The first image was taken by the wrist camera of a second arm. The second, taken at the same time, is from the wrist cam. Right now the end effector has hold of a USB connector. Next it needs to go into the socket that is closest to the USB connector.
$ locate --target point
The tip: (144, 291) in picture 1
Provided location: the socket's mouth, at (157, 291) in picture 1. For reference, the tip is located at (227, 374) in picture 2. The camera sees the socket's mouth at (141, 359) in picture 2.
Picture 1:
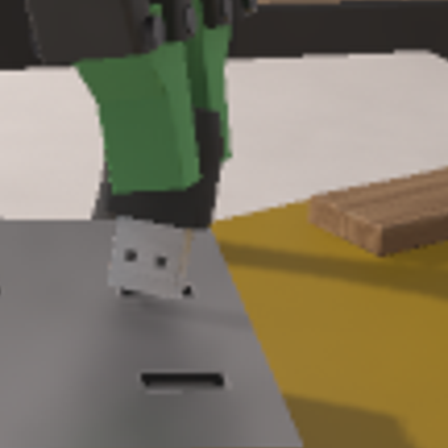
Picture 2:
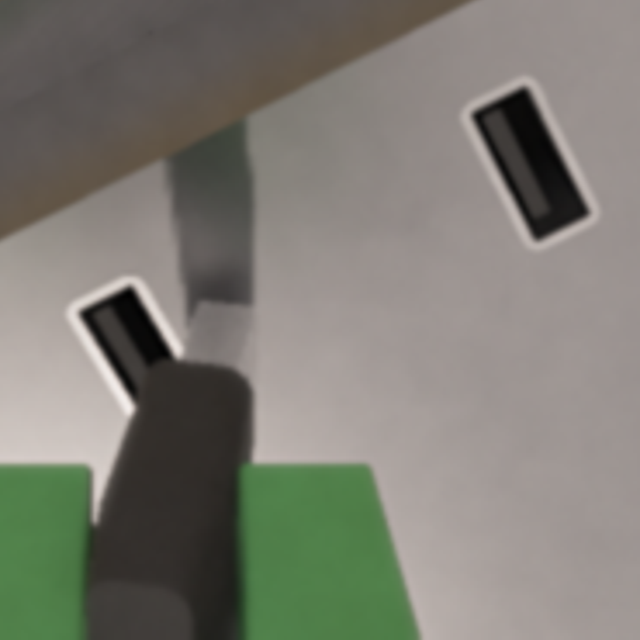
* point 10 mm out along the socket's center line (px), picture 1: (160, 236)
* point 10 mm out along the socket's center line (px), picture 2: (151, 444)

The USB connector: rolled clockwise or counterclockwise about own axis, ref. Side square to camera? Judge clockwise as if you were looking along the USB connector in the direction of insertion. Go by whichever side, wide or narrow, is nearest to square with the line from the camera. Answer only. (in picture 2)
counterclockwise
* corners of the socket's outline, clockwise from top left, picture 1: (119, 285), (190, 285), (194, 297), (122, 297)

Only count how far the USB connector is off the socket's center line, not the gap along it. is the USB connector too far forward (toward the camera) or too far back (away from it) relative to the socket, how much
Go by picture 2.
too far back, 0.8 mm

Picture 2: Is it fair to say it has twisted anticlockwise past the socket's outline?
No

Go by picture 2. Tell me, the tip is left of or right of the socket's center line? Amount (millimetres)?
right, 6.1 mm

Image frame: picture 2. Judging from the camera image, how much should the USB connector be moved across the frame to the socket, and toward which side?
6.1 mm toward the left
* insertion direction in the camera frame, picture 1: [-0.05, 0.96, 0.27]
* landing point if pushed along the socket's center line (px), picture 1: (144, 304)

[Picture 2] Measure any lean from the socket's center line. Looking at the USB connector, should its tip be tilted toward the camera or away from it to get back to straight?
toward
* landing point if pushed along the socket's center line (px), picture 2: (223, 355)

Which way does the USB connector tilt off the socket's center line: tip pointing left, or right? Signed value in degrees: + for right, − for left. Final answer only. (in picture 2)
15

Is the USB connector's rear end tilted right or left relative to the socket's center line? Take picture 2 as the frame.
left
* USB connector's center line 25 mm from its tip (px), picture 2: (160, 614)
